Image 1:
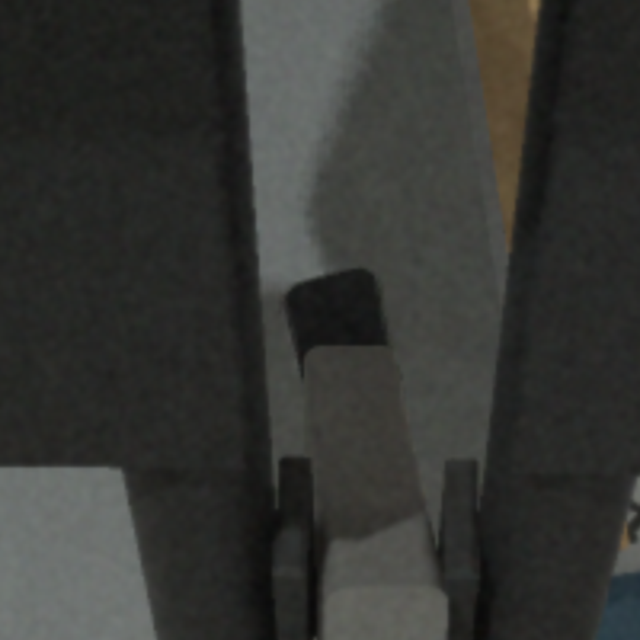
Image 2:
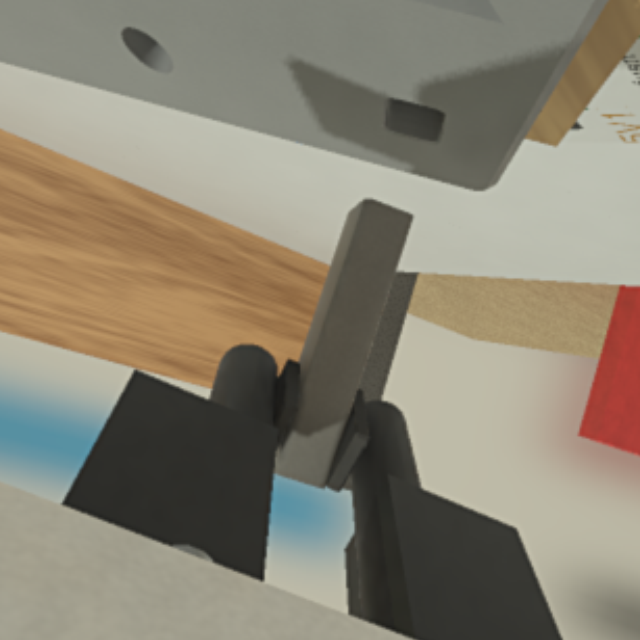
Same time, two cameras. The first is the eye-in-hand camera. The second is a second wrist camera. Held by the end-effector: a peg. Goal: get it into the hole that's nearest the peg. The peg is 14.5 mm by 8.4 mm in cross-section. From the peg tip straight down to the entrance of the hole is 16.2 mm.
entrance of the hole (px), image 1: (344, 354)
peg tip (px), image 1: (349, 423)
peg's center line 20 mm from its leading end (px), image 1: (362, 520)
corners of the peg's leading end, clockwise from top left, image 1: (303, 346), (396, 345), (391, 495), (304, 497)
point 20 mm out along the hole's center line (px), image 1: (363, 438)
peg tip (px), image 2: (379, 214)
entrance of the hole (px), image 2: (413, 122)
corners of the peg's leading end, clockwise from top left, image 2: (346, 213), (366, 196), (416, 215), (391, 230)
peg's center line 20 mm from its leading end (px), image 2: (341, 330)
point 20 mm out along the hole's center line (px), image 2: (379, 238)
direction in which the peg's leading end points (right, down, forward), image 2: [0.31, -0.95, 0.07]
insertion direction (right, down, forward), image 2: [0.28, -0.96, 0.04]
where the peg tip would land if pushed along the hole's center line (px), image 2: (407, 120)
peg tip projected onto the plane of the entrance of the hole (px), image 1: (334, 356)
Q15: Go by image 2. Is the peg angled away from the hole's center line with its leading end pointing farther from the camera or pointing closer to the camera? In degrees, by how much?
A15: 1 degree farther
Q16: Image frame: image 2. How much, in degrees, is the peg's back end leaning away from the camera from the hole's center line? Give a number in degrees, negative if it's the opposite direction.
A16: -1
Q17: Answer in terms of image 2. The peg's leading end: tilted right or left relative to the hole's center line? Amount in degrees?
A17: 2 degrees right
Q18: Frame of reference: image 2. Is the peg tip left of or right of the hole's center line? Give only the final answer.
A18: left
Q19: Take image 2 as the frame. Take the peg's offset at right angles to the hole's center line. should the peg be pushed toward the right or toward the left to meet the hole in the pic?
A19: toward the right
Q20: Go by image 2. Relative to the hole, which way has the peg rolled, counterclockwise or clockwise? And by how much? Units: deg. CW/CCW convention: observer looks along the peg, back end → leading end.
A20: 14 degrees clockwise
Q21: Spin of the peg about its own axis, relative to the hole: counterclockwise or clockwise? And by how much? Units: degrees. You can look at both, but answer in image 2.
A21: 14 degrees clockwise
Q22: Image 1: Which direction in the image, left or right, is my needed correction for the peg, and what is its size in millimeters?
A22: Right, 1.0 mm
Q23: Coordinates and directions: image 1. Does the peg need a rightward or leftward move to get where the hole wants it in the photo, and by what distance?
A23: Rightward, 1.0 mm
